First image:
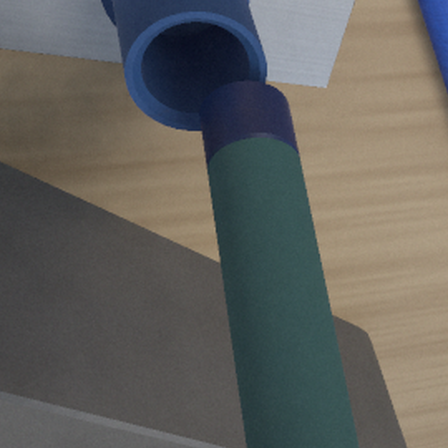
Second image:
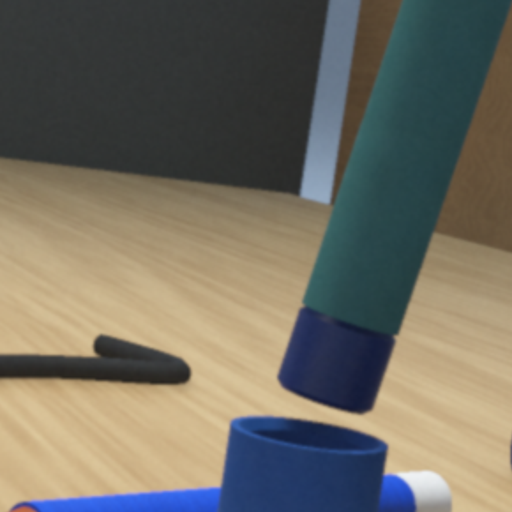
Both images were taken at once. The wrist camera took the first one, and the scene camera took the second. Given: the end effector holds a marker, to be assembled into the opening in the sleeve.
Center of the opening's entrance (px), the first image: x=197, y=75
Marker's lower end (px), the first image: x=244, y=109
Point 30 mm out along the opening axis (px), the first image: x=227, y=198
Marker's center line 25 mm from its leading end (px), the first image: x=265, y=228
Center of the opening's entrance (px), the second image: x=309, y=433
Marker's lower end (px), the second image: x=322, y=399
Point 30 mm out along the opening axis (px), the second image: x=339, y=233
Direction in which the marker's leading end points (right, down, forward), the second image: [-0.31, 0.94, 0.11]
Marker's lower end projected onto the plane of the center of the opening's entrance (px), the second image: x=318, y=425
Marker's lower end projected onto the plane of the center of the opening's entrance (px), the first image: x=240, y=94
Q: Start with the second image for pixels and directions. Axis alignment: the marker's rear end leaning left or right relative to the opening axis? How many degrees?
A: 10 degrees right
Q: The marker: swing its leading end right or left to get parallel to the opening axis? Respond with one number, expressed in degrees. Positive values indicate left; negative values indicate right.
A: -10
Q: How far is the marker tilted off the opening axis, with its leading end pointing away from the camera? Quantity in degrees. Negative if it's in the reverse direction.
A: -1
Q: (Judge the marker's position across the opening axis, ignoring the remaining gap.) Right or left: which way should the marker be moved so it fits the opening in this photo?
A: left
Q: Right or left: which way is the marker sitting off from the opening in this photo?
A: right
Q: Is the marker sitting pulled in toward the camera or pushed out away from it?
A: Pushed out away from the camera, 8.3 mm.
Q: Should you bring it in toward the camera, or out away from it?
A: In toward the camera
